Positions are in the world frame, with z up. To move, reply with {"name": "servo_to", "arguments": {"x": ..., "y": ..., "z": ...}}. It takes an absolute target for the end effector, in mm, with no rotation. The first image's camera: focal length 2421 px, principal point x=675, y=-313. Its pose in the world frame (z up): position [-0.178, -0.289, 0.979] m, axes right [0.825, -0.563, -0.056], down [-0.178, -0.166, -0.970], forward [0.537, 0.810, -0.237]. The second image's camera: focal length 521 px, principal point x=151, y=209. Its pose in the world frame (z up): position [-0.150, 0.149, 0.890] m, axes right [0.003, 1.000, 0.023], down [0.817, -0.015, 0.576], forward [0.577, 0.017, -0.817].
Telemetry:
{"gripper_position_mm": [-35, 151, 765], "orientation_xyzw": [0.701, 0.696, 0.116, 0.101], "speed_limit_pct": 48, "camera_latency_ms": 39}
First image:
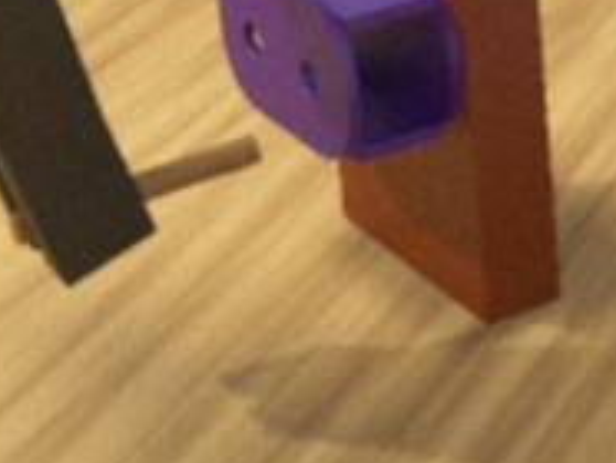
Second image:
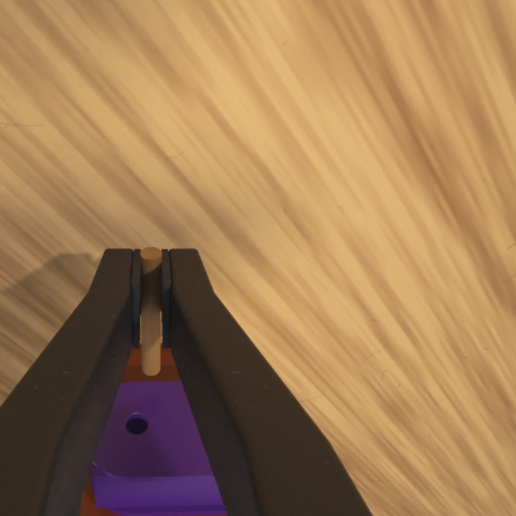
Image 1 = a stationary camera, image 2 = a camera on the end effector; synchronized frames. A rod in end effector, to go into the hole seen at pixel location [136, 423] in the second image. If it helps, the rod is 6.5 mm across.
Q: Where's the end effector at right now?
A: [-35, 151, 765]

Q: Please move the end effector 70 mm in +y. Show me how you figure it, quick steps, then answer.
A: Now at [-35, 151, 765]
Move by [0, 70, 0]
x: -35 + 0 = -35
y: 151 + 70 = 221
z: 765 + 0 = 765
Answer: {"name": "servo_to", "arguments": {"x": -35, "y": 221, "z": 765}}

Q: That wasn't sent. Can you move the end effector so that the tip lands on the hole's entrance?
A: {"name": "servo_to", "arguments": {"x": -24, "y": 146, "z": 779}}
